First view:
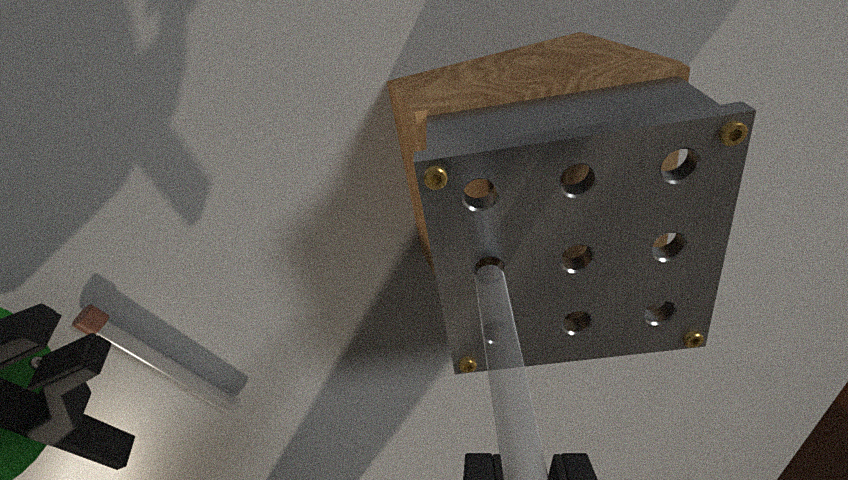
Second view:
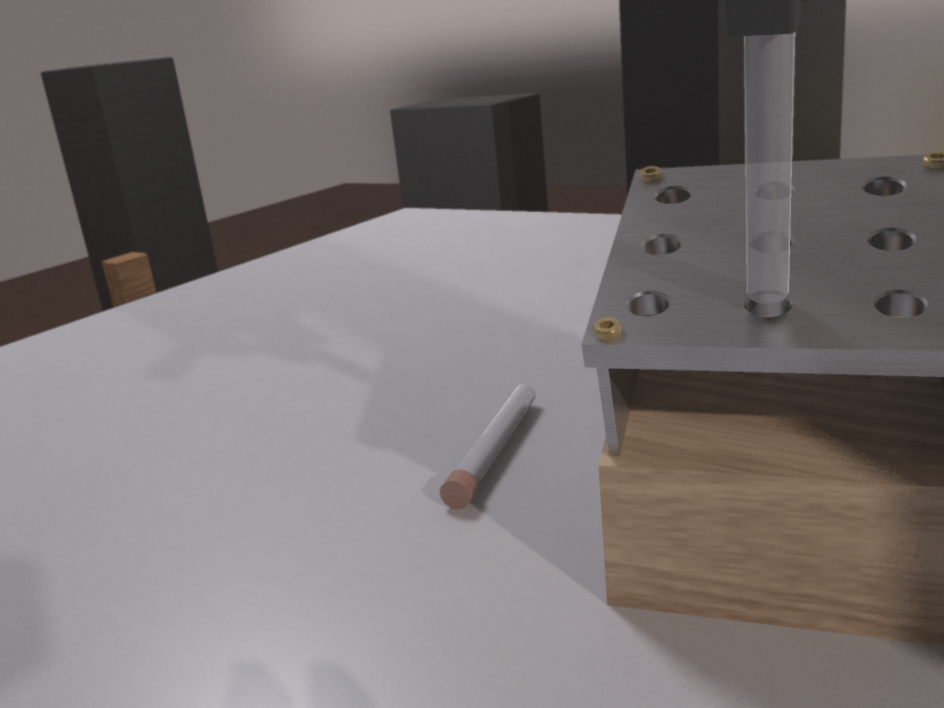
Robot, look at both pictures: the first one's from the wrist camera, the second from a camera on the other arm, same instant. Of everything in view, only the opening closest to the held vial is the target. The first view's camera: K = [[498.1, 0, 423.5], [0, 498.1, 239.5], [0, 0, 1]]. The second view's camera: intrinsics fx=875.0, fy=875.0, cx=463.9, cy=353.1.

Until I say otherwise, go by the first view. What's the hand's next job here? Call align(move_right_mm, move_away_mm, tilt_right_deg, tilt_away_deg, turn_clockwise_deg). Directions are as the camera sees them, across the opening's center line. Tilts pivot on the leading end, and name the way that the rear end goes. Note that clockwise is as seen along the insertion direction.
align(0.2, 0.1, 0, 0, 0)
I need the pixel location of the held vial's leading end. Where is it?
[489, 275]
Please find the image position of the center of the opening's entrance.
[489, 270]
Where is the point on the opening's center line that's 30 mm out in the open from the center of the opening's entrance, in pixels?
[500, 336]
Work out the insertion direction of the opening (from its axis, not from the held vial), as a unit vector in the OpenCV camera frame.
[0.00, -0.56, 0.83]
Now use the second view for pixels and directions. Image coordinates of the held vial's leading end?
[767, 293]
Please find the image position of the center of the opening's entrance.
[768, 303]
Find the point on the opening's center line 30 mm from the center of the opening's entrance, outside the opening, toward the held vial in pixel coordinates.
[768, 191]
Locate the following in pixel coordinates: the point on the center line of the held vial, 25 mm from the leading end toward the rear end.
[768, 200]
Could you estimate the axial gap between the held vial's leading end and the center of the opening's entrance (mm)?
3
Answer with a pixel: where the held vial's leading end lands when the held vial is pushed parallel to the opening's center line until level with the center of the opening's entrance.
[767, 303]
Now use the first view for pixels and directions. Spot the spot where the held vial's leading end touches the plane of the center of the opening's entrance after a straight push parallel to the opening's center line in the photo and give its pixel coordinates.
[488, 270]
